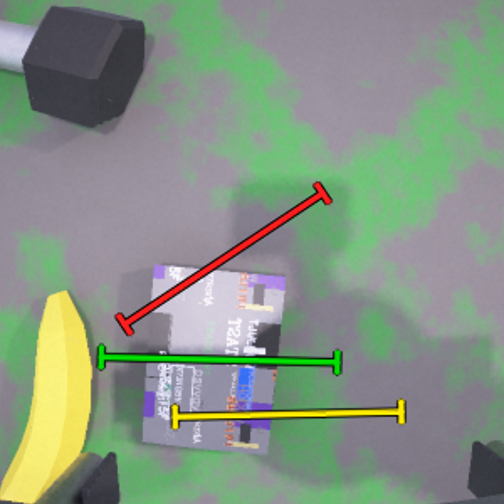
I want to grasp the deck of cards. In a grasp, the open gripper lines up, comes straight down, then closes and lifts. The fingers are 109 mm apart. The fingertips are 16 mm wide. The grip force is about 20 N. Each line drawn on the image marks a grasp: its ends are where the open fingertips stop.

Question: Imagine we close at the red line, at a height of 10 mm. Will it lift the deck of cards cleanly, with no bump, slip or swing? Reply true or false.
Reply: false
